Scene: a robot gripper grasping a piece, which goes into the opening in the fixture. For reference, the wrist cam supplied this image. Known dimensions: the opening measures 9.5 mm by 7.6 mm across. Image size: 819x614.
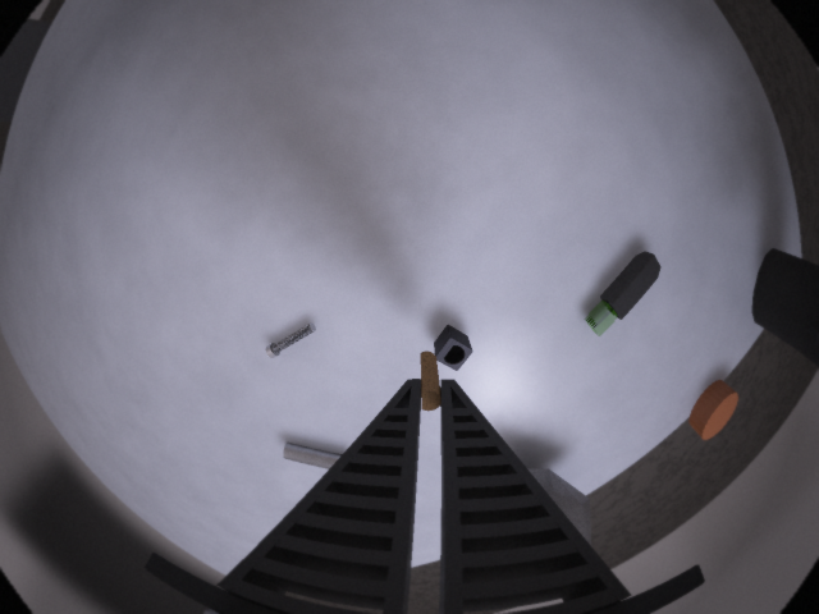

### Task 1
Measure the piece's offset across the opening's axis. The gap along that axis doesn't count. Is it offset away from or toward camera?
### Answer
Toward
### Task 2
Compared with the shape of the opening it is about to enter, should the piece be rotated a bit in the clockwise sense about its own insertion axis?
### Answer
Yes
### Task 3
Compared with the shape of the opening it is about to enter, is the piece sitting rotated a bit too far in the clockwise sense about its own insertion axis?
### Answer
No
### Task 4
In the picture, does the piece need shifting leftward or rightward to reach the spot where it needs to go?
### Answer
It needs shifting rightward.
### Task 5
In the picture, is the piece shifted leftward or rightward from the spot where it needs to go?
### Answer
It's shifted leftward.
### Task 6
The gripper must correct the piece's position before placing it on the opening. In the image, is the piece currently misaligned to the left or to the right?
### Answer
To the left
